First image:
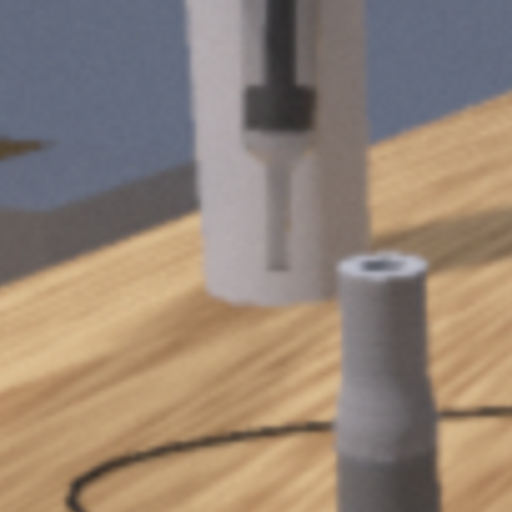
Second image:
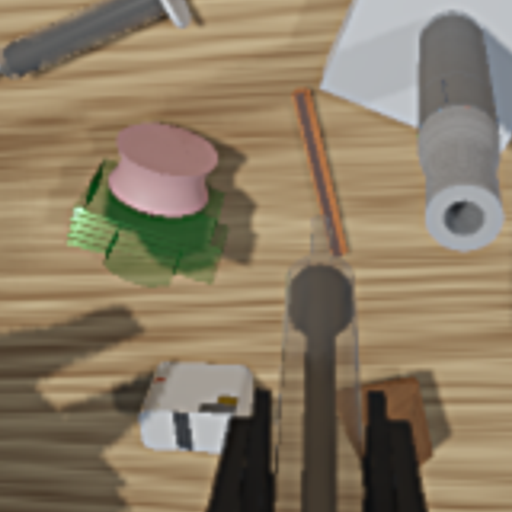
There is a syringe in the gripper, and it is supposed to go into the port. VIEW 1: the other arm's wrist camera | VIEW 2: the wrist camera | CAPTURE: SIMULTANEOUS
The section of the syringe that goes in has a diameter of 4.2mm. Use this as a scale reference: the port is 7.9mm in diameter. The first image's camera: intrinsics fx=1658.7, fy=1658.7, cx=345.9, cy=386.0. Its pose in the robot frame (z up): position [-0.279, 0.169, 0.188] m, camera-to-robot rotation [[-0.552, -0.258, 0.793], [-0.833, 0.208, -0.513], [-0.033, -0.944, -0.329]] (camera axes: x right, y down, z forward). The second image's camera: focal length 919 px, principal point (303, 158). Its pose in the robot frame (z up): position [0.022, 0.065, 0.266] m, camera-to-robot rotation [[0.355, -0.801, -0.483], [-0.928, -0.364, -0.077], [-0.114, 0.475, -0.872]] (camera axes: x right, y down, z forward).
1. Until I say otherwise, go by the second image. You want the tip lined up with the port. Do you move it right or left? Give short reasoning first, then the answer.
Tip at (321, 221), port at (464, 218)
Gap along the axis ≈ 5.6 mm
Pushed straight in, it lands at (323, 205)
Its miss has a component of 140.8 px left
Scale that way ≈ 5.28 px/mm
Offset = 140.8 / 5.28 = 26.7 mm
=> right

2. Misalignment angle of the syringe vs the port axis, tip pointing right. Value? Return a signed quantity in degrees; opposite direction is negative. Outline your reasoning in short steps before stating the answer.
Tip at (321, 221)
50 mm back along its center line: (319, 416)
If it were straight, that would be at (285, 414)
The difference has a component of 34.1 px right
At about 7.2 px/mm, that's 34.1 / 7.2 = 4.7 mm
Its back end leans asin(4.7 / 50) = 5° that way, so its tip points left
=> -5

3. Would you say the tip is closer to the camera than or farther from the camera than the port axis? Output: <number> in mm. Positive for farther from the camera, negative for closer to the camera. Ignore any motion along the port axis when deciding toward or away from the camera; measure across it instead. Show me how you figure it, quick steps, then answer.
The second image: tip at (321, 221), port at (464, 218)
The first image: tip at (277, 269), port at (382, 265)
Let g be the gap along the axis, d the offset away from the second image's camera, and s the offset to the right in the second image
s ≈ -26.6 mm
In the second image it looks -1.0 mm out along the axis: 0.53 g + 0.84 d + 0.12 s = -1.0
In the first image it looks -0.1 mm out along the axis: 0.97 g - 0.15 d + 0.21 s = -0.1
Solving: g = 5.5 mm, d = -0.9 mm
=> -0.9
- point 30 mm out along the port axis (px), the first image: (377, 83)
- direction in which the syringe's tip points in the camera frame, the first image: [-0.02, 0.97, 0.26]
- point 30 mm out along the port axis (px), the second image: (471, 317)
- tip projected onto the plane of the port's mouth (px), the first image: (279, 304)

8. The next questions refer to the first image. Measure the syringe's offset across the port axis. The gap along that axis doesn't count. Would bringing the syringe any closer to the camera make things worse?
Yes
